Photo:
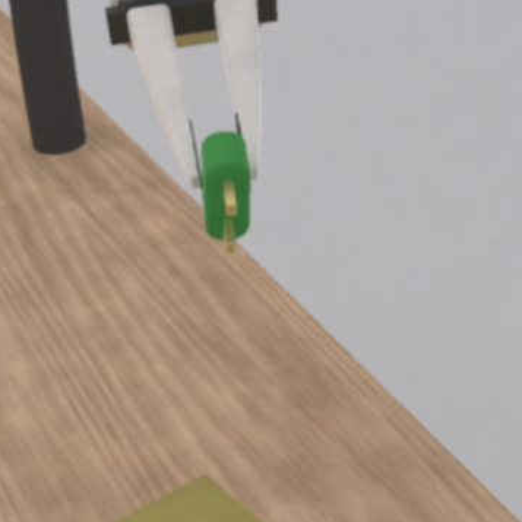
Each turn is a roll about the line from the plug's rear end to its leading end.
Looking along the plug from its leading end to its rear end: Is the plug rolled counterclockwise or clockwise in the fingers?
Clockwise
